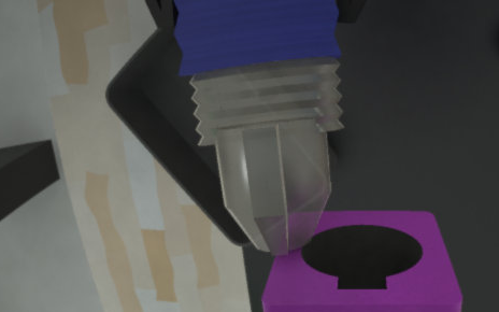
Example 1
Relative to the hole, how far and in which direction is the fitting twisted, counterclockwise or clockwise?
It's twisted 4° counterclockwise.

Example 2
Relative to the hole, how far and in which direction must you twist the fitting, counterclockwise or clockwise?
Twist it 4° clockwise.

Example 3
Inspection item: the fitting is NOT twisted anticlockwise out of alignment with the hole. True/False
False

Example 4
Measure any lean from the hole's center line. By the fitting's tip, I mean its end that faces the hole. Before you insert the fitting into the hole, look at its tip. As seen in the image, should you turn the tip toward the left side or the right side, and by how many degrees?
The left side, 2 degrees

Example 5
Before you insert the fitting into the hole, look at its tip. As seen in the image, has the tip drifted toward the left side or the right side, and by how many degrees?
The right side, 2 degrees

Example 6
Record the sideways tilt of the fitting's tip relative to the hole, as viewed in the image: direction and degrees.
Right, 2°

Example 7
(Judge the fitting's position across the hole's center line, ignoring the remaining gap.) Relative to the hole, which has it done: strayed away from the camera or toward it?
away

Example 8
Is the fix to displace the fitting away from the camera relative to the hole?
No

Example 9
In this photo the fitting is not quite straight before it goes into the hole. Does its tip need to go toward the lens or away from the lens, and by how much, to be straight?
Away from the lens, 5°

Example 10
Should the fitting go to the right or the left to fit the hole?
It should go to the right.

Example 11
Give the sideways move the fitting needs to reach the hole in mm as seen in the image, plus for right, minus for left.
+18.0 mm

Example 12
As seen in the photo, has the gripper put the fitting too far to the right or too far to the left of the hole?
It has put it too far to the left.
